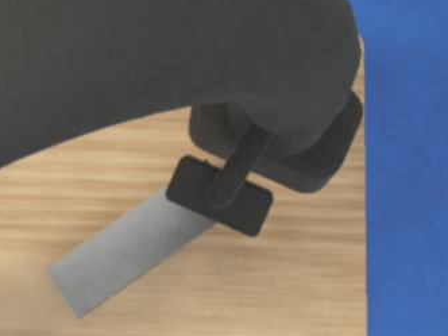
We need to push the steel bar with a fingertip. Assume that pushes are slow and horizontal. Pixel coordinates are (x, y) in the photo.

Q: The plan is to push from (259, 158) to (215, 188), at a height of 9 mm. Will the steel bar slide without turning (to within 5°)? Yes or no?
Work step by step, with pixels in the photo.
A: In the photo, it goes mostly left.
The center of mass is at (143, 238).
The push's line passes through the center of mass.
Pushing left, through the center of mass, slides it with almost no turn.
Answer: Yes
